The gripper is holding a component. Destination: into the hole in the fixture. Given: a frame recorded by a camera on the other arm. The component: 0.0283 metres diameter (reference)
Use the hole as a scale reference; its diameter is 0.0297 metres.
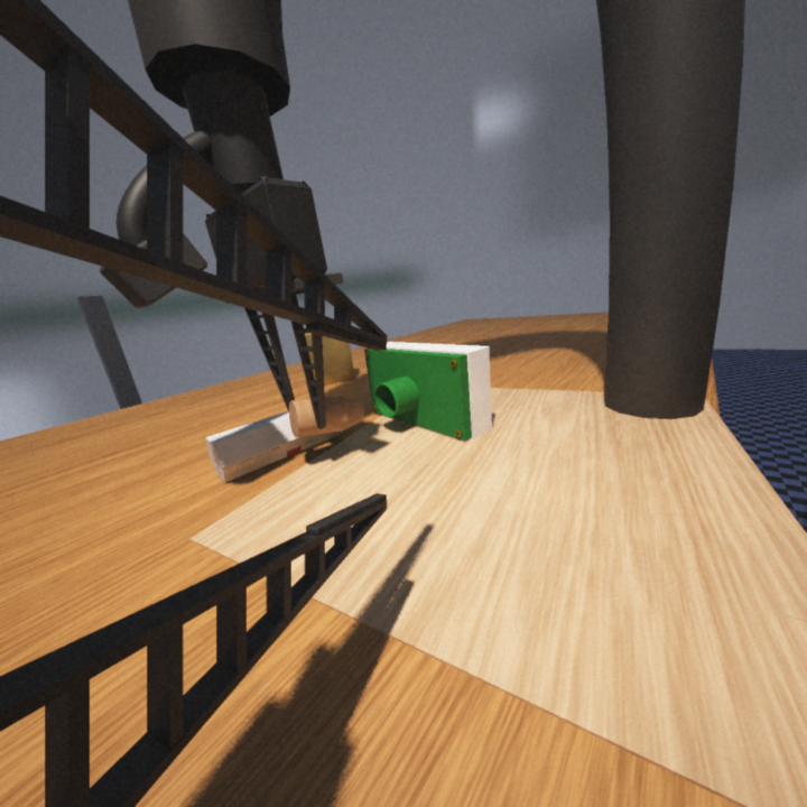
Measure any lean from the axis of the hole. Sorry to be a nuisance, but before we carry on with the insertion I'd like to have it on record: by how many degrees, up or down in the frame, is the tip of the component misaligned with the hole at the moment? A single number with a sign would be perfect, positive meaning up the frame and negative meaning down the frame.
-11°
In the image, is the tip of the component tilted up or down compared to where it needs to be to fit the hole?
down
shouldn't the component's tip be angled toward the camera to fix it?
no
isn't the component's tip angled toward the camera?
yes
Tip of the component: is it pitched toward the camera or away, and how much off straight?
Toward, 6°
